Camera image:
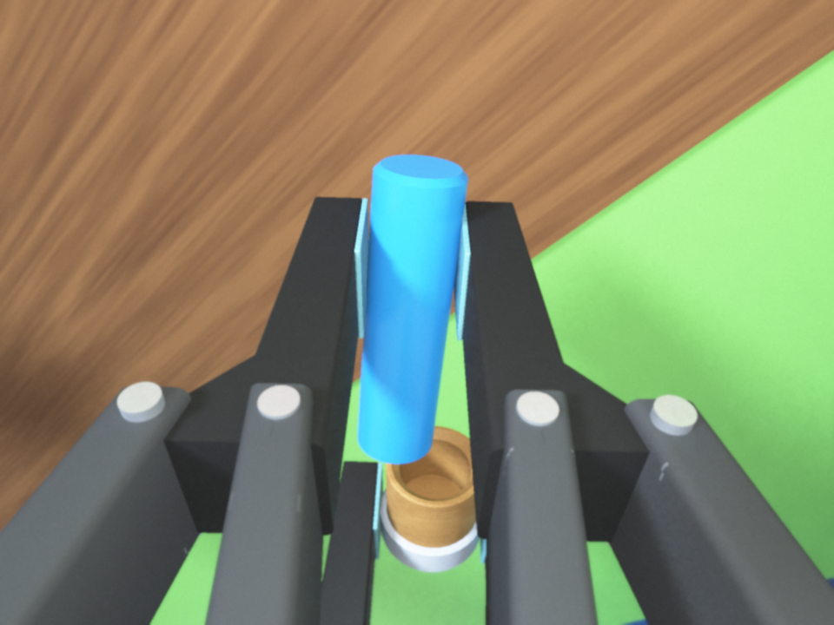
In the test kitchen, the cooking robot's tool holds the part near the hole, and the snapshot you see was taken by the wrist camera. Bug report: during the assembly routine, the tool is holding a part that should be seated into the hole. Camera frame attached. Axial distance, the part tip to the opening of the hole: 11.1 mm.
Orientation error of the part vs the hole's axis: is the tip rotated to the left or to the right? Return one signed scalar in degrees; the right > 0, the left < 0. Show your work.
Tip at [394, 441]
50 mm back along its center line: [416, 219]
If it were straight, that would be at [396, 242]
The difference has a component of 18.1 px to the right
At about 6.01 px/mm, that's 18.1 / 6.01 = 3.0 mm
Its tail end leans asin(3.0 / 50) = 3° that way, so its tip points to the left
=> -3
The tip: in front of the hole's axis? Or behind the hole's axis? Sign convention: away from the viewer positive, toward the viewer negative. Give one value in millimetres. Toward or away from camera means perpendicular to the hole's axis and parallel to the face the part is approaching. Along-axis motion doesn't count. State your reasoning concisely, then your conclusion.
Tip at [394, 441], hole at [435, 462]
Gap along the axis ≈ 11.1 mm
Pushed straight in, it lands at [394, 473]
Its miss has a component of 11.9 px toward the viewer
Scale that way ≈ 3.68 px/mm
Offset = 11.9 / 3.68 = 3.2 mm
=> -3.2
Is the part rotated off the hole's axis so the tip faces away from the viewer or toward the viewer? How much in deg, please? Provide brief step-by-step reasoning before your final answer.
If it were straight, the part would be seen about 39° from end-on
It's seen about 49° from end-on
Its tail end leans 49 - 39 = 10° away from the viewer, so its tip points toward the viewer
=> Toward, 10°
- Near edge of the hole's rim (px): [435, 494]
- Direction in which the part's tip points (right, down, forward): [-0.09, 0.87, 0.49]
